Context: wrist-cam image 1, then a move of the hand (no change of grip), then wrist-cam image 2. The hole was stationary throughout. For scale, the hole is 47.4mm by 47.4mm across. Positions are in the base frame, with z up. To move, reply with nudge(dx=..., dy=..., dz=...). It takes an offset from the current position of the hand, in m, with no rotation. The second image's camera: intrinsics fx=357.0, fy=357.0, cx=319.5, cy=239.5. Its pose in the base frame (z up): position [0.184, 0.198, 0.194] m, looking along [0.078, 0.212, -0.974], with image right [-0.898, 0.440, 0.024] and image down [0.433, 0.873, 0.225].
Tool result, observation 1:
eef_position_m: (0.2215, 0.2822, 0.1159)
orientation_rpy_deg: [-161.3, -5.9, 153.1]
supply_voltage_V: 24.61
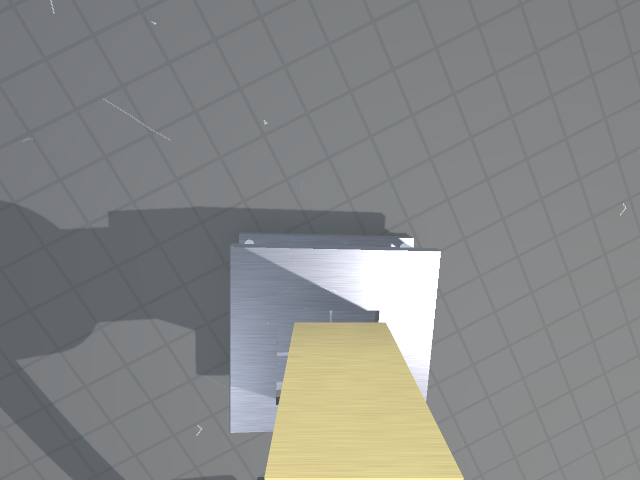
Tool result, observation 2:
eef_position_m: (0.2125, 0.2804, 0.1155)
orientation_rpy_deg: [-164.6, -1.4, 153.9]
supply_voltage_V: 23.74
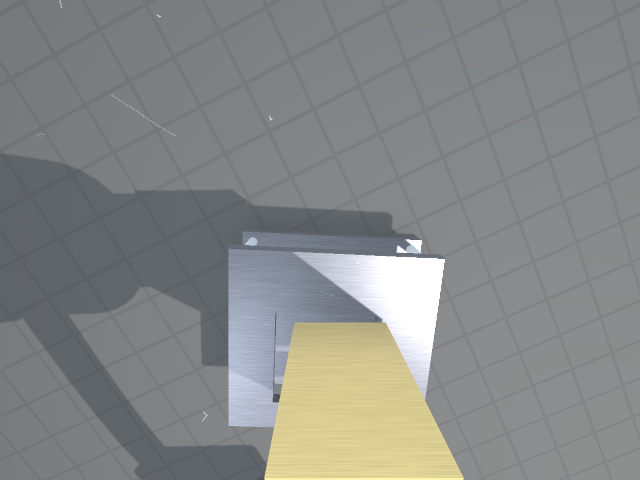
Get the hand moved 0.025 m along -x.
nudge(dx=-0.0250, dy=0.0000, dz=0.0000)
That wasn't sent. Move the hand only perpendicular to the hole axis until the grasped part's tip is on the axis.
nudge(dx=0.0062, dy=-0.0038, dz=0.0000)
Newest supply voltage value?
23.74 V
